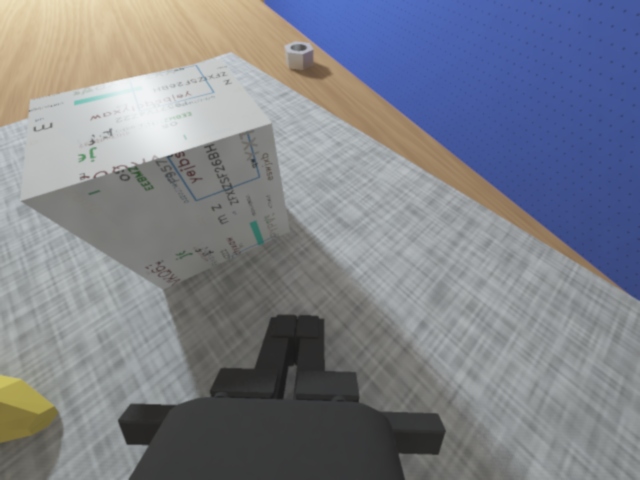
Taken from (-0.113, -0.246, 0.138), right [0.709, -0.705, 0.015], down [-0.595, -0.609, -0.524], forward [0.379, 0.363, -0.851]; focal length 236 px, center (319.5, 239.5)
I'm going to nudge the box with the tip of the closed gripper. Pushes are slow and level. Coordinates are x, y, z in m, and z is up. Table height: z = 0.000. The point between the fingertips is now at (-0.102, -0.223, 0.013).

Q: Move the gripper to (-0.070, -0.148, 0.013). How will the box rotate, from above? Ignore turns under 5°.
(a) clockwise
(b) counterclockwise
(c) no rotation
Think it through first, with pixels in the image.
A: The push goes from (297, 329) to (258, 210).
In the image, it goes mostly up.
The center of mass is at (190, 180). Projected to the push's height, it's at (208, 210).
The push's line passes right of the center of mass.
Pushing up, right of the center of mass, turns it counterclockwise.
Answer: b

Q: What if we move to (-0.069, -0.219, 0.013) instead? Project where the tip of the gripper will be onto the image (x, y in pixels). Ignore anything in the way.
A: (336, 281)
